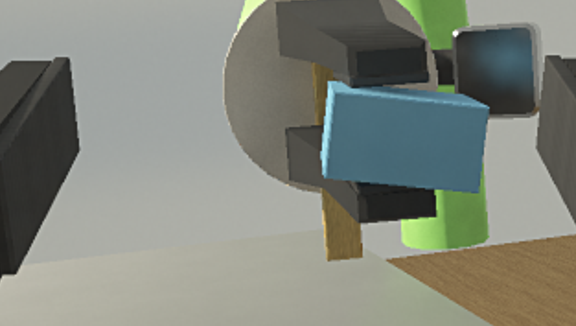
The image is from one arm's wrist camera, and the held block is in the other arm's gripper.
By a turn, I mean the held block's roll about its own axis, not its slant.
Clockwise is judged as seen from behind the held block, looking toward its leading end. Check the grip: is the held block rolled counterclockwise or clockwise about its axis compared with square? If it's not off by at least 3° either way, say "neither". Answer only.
Counterclockwise
